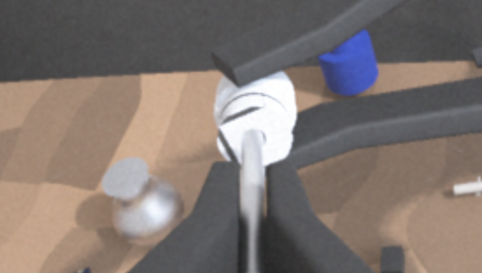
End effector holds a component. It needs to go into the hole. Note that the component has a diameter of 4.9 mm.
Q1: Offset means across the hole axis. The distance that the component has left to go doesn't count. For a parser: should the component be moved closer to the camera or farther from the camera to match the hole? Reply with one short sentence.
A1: It should be moved farther from the camera.

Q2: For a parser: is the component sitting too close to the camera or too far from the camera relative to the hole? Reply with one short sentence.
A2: It is too close to the camera.

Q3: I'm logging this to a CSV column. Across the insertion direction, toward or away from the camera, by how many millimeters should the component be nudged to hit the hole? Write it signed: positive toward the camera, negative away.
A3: -3.7
